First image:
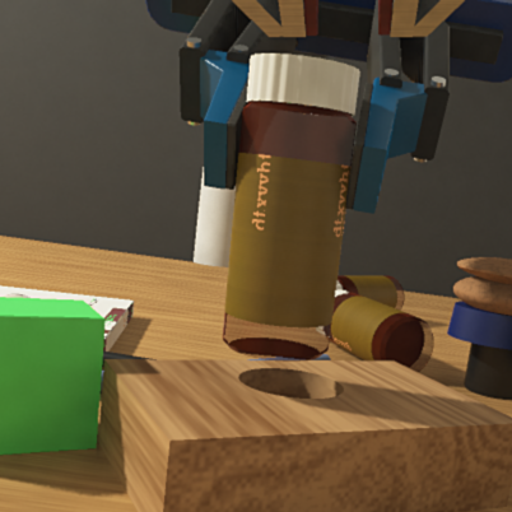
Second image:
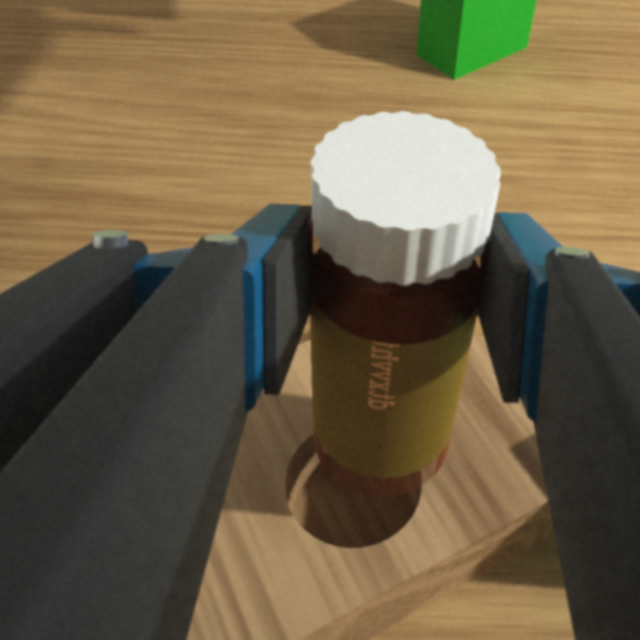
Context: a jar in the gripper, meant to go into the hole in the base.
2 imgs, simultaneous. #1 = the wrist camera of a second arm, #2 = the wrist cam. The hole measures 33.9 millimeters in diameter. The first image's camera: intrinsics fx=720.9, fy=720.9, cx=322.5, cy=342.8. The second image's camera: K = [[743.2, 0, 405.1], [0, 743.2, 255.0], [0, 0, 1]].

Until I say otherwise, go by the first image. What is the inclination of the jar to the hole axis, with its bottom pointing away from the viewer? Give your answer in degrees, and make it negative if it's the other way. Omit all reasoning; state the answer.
1
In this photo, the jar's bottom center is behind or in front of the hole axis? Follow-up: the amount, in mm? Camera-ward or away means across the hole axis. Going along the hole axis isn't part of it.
5.2 mm in front
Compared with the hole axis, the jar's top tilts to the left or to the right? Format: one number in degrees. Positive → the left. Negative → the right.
1
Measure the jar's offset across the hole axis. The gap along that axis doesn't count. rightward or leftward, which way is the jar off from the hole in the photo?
leftward
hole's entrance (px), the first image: (291, 382)
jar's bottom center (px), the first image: (274, 348)
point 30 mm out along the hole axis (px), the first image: (303, 289)
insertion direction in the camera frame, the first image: [-0.13, 0.97, 0.20]
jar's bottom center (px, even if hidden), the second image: (381, 437)
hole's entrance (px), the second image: (354, 480)
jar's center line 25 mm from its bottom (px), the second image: (386, 376)
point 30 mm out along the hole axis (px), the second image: (355, 415)
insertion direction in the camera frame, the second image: [-0.06, 0.69, 0.72]
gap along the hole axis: 11.4 mm
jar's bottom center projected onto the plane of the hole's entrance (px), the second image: (379, 461)
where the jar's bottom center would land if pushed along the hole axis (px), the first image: (270, 384)
